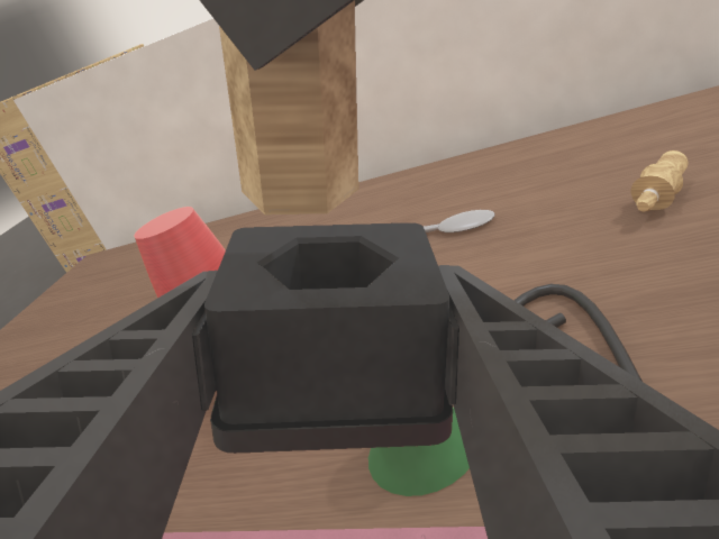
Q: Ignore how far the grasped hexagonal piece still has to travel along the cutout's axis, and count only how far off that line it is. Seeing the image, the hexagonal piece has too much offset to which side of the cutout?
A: The left
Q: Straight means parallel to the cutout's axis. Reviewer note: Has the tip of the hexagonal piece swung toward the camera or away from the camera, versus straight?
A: The tip has swung 7° away from the camera.
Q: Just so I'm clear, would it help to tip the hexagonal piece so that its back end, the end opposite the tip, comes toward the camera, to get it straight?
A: No
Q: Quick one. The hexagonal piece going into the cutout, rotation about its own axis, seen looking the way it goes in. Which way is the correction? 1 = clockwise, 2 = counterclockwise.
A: 2
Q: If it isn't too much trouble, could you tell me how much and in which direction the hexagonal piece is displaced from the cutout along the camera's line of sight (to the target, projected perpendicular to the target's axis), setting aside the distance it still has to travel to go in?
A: 1.9 mm away from the camera
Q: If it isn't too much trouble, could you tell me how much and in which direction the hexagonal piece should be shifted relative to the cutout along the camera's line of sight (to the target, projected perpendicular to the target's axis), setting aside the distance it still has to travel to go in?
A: 1.9 mm toward the camera
